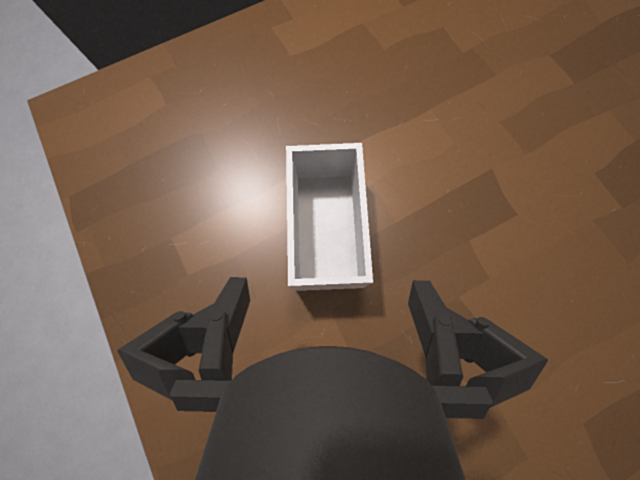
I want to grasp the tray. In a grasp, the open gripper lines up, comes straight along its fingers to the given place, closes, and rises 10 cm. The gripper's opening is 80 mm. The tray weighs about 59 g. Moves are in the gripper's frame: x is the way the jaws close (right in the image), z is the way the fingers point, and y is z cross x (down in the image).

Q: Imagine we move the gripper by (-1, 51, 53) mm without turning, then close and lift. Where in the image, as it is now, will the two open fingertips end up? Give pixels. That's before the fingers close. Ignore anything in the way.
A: (272, 295) and (380, 297)

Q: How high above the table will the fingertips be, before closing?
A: 10 mm

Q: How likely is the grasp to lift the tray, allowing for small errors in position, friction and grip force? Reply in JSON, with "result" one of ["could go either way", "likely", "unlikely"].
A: {"result": "could go either way"}
